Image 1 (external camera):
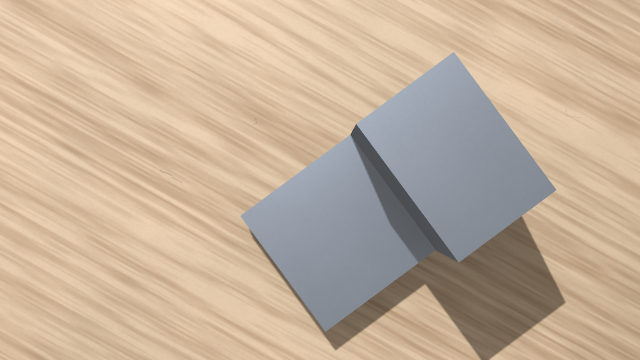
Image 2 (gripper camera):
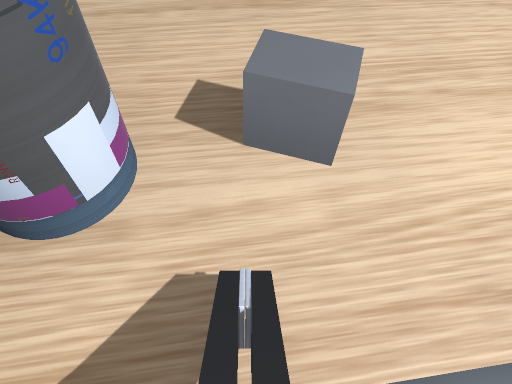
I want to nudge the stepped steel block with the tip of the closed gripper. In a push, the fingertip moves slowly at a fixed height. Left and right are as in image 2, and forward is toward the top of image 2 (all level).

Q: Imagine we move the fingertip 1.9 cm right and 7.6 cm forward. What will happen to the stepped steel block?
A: It slides along with almost no turn.

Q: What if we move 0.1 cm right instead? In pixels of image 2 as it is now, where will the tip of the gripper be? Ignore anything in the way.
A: (249, 287)

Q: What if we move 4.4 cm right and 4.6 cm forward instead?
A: (356, 178)

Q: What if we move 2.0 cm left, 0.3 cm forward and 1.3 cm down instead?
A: (190, 289)
